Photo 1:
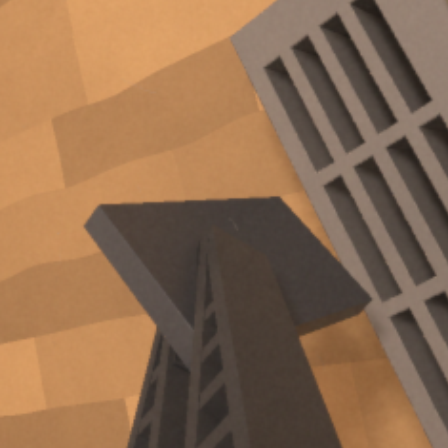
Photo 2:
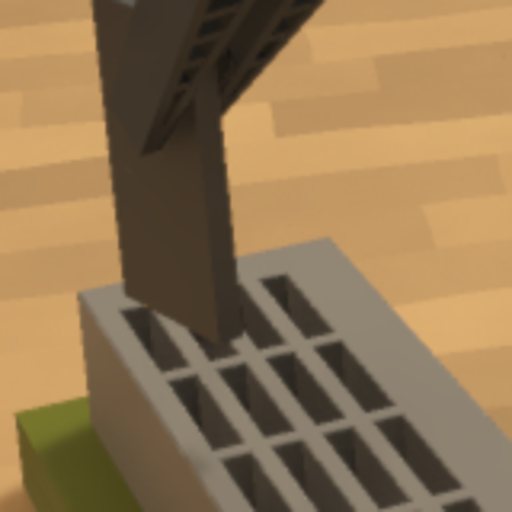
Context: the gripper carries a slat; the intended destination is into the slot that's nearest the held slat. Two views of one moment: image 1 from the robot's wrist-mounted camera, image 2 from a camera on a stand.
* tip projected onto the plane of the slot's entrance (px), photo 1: (354, 247)
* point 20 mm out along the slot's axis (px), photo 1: (325, 243)
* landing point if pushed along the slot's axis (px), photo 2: (192, 416)
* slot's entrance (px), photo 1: (360, 237)
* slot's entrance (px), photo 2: (204, 410)
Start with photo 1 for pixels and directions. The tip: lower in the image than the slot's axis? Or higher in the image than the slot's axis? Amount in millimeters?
lower, 2.0 mm
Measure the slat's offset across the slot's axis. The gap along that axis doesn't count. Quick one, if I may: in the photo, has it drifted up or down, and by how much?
Down, 2.0 mm
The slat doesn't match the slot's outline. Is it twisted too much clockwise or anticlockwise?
anticlockwise
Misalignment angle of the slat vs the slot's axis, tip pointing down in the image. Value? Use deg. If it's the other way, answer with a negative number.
0
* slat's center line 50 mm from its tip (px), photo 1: (185, 278)
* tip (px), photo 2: (183, 316)
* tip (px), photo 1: (317, 253)
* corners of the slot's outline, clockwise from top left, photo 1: (322, 186), (340, 175), (401, 293), (381, 302)
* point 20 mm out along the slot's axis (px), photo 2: (195, 313)
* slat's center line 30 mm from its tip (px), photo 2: (167, 166)
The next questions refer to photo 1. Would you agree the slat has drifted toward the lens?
No
